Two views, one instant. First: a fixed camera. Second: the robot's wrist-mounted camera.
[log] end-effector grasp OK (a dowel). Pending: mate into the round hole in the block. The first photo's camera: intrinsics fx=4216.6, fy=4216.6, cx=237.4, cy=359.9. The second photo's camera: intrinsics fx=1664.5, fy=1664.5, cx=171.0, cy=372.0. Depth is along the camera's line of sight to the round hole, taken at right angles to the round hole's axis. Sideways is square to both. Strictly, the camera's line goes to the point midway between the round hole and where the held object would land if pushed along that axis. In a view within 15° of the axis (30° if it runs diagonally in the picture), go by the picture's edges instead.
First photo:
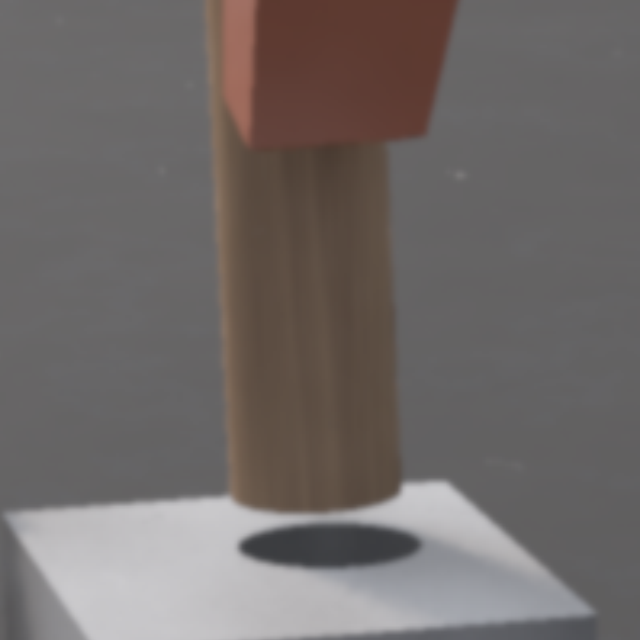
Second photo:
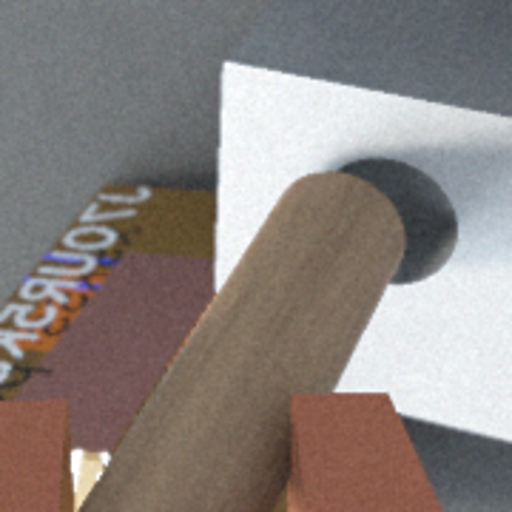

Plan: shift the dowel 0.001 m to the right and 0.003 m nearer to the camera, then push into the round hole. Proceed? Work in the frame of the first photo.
Yes. It's already straight, so go ahead.
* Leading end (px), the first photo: (316, 493)
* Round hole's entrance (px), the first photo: (329, 545)
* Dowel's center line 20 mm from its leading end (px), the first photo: (303, 218)
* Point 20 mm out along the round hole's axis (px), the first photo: (325, 267)
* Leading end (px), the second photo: (338, 231)
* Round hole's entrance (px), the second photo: (385, 223)
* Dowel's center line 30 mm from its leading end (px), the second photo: (219, 437)
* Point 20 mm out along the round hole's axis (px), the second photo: (318, 345)
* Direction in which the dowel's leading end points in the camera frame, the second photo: [0.37, -0.58, 0.72]
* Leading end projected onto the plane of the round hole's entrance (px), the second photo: (348, 215)
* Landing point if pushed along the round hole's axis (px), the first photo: (317, 533)

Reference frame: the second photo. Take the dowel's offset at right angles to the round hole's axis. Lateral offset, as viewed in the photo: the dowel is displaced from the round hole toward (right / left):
Left
